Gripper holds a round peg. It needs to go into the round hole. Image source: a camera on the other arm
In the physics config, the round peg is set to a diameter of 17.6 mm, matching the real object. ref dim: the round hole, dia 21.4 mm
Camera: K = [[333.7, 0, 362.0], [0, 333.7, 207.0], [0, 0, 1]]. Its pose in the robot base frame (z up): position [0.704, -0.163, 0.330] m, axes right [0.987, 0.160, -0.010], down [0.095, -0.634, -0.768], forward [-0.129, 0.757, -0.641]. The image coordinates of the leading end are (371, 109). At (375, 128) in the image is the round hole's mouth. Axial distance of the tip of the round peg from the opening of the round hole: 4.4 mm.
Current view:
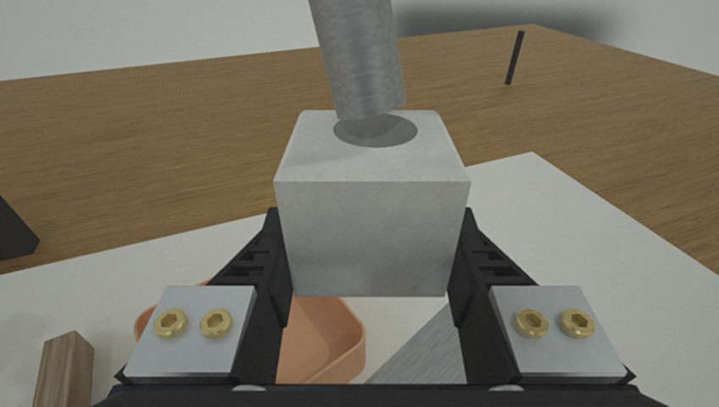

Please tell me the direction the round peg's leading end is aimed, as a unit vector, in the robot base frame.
[0.24, -0.19, -0.95]

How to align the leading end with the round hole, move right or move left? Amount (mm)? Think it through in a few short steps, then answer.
Leading end at (371, 109), round hole at (375, 128)
Gap along the axis ≈ 4.4 mm
Pushed straight in, it lands at (371, 126)
Its miss has a component of 4.3 px left
Scale that way ≈ 3.92 px/mm
Offset = 4.3 / 3.92 = 1.1 mm
Final answer: 1.1 mm right

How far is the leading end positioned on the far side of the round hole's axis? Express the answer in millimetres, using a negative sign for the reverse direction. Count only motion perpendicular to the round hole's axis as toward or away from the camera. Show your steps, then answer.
Leading end at (371, 109), round hole at (375, 128)
Gap along the axis ≈ 4.4 mm
Pushed straight in, it lands at (371, 126)
Its miss has a component of 2.5 px away from the camera
Scale that way ≈ 1.6 px/mm
Offset = 2.5 / 1.6 = 1.6 mm
Final answer: 1.6

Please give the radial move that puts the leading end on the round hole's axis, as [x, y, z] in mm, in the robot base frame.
[1.3, -1.4, 0.1]

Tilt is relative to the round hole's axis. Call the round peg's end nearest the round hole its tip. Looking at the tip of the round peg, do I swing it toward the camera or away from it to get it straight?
Away

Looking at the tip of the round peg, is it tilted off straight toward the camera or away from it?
Toward

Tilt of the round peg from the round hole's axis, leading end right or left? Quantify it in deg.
13 degrees right

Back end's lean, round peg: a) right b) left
b

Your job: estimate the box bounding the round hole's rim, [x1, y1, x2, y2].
[333, 112, 417, 147]

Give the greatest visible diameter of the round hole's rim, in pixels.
85

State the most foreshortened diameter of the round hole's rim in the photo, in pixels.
35

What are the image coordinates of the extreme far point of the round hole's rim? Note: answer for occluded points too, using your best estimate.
(375, 112)

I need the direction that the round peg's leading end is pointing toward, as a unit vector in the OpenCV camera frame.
[0.21, 0.87, 0.44]
